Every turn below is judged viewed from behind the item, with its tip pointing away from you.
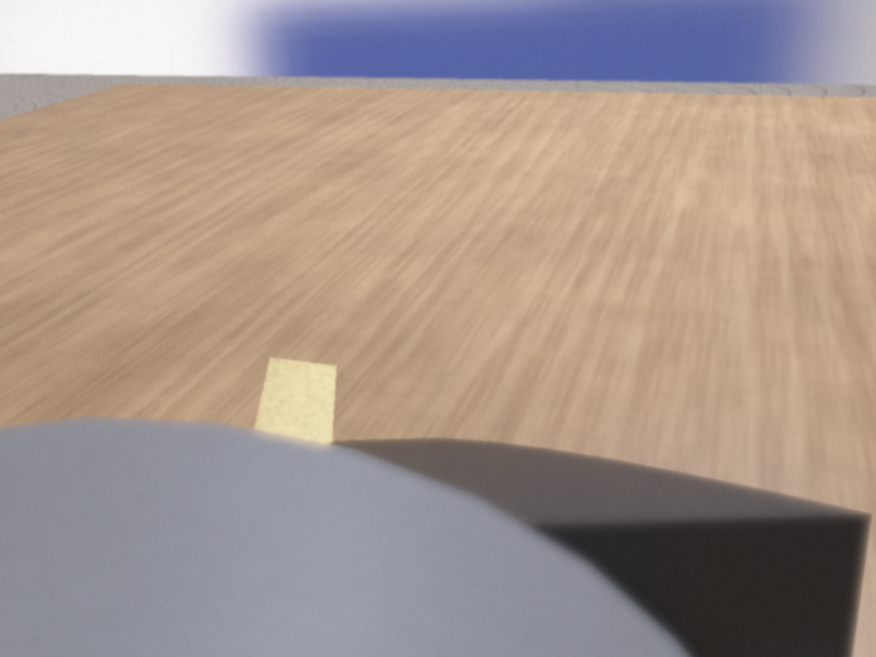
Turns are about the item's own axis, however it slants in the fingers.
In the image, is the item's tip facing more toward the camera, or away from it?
Away

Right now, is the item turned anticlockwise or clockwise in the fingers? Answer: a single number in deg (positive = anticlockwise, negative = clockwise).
-11
